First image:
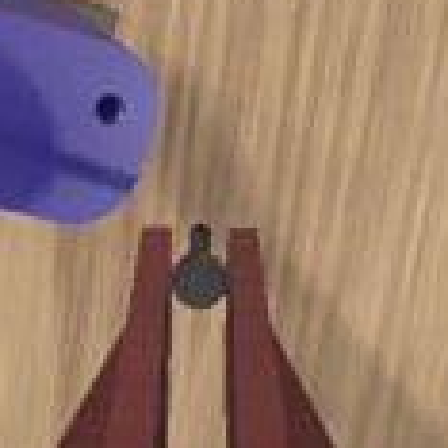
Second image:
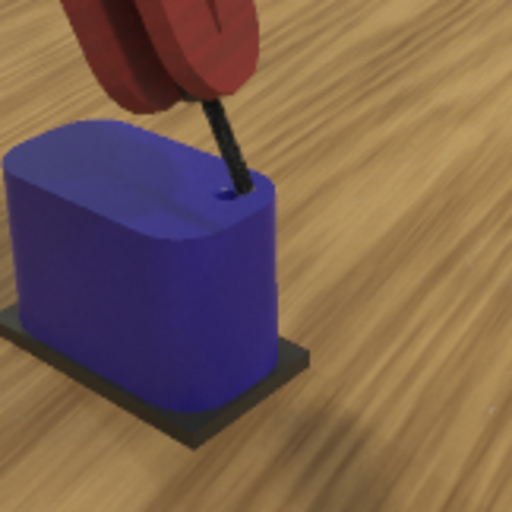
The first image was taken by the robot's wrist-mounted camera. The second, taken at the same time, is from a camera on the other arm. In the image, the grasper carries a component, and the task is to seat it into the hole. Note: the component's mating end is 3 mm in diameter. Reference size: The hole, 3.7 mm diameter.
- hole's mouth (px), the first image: [109, 109]
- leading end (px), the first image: [200, 232]
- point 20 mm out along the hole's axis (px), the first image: [155, 149]
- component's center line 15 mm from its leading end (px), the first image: [199, 274]
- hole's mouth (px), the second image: [227, 193]
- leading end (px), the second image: [246, 191]
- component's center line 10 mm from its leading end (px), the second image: [220, 127]
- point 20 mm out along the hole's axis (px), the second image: [223, 76]
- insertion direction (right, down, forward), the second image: [0.03, 0.92, 0.39]
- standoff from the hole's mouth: 9.9 mm
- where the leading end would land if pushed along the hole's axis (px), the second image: [247, 252]
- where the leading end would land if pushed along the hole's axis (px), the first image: [176, 209]
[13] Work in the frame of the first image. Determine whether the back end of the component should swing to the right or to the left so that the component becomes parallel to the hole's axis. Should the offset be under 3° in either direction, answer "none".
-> right
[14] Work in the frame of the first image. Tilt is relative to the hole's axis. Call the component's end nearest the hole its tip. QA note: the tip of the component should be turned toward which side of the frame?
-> Left
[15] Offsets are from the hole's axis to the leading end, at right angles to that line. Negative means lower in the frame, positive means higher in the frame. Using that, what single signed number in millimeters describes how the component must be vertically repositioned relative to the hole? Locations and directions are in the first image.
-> +15.9 mm
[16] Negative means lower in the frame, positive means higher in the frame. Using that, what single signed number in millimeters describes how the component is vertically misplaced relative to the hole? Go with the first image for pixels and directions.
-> -15.9 mm
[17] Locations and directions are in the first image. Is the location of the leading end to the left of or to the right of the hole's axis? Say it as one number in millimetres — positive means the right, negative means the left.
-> 9.9
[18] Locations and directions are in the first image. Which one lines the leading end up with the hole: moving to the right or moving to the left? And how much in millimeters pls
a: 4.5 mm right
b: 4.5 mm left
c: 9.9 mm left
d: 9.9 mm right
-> c
